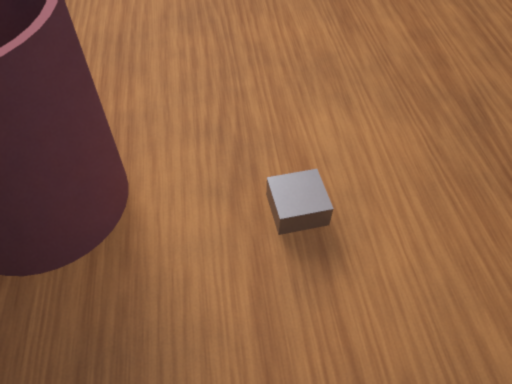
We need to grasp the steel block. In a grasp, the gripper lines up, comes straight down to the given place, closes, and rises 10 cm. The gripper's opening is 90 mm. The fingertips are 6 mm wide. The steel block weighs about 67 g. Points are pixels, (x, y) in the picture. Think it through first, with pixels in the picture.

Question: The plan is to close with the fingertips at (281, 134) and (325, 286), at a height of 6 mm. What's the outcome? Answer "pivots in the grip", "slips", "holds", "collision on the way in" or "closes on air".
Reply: Way in: clear.
The fingers overlap it by 7 mm from their tips.
Width at the pads: 24 mm
Once gripped, the pads press on it head-on.
Weight: about 67 g
Center of mass: (298, 201), 2 mm horizontally from the middle of where it's gripped
The pads can hold that.
Answer: holds
